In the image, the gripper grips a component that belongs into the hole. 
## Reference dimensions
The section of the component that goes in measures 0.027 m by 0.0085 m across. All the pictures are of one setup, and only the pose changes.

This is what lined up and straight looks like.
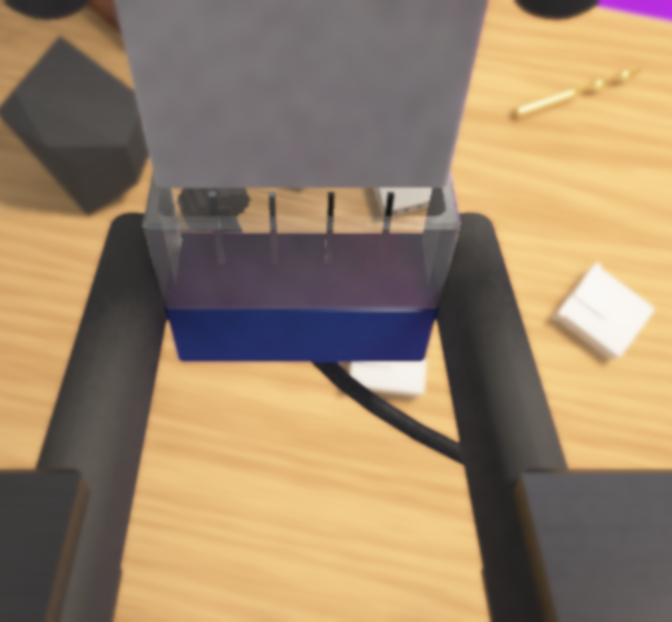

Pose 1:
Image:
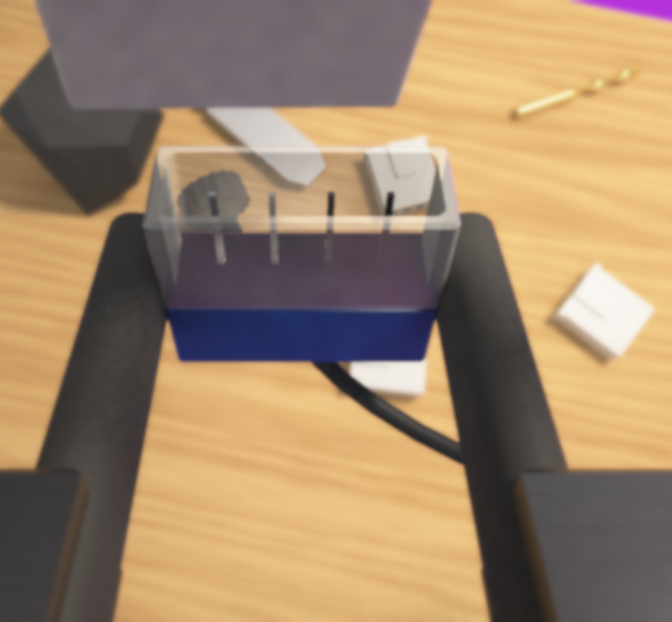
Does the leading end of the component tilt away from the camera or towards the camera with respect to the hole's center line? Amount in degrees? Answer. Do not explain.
15° away

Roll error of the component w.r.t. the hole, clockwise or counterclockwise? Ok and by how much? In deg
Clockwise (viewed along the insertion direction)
5° counterclockwise
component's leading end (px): [236, 68]

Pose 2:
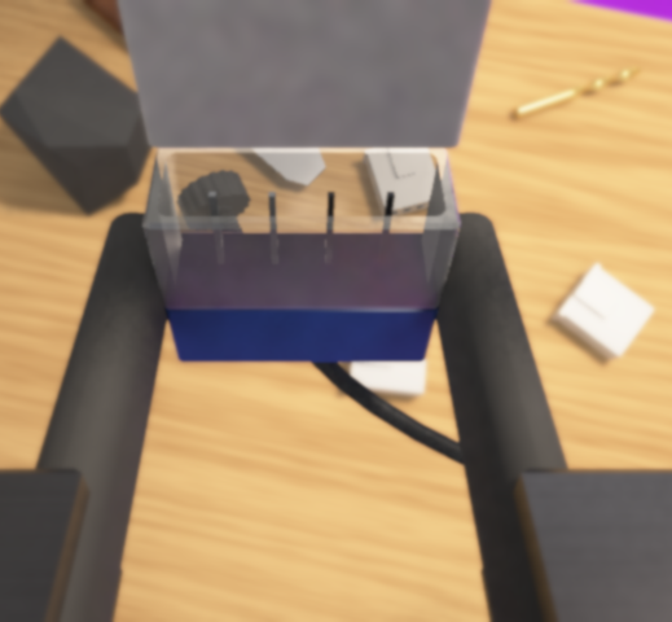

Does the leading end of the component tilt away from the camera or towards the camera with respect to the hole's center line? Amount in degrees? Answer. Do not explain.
0°

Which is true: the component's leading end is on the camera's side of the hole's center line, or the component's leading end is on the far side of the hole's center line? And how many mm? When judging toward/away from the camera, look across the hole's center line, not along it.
0.0 mm

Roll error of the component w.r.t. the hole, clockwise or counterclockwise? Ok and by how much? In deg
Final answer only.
0°
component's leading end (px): [303, 119]

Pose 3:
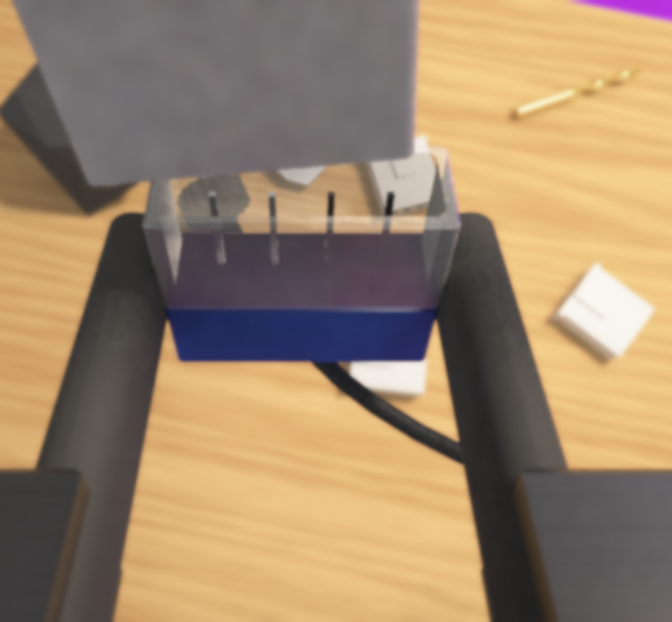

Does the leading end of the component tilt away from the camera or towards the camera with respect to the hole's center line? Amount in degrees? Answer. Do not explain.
3° towards

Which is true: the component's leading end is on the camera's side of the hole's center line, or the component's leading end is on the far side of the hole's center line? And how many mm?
4.2 mm to the camera's side

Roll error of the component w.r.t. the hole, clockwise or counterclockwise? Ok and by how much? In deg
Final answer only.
1° counterclockwise
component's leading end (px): [250, 143]

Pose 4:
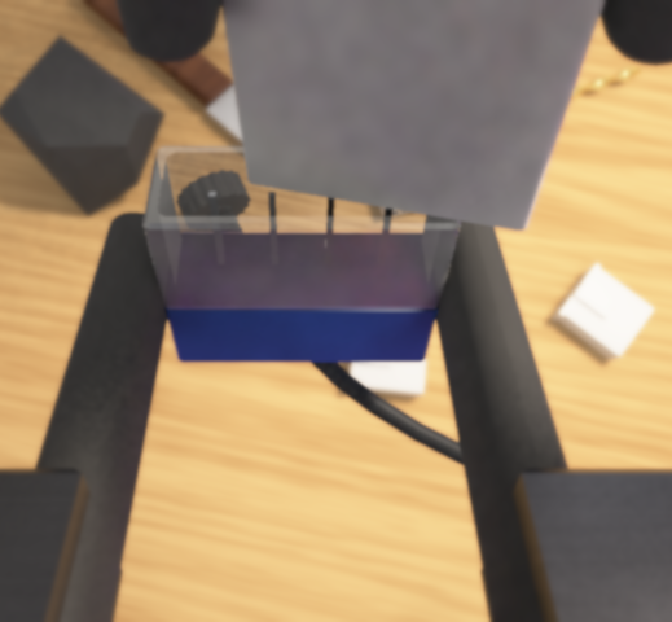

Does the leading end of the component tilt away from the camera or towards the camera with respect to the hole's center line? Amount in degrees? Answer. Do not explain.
3° away

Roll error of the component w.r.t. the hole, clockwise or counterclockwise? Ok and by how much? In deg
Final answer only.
16° clockwise
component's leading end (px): [389, 177]
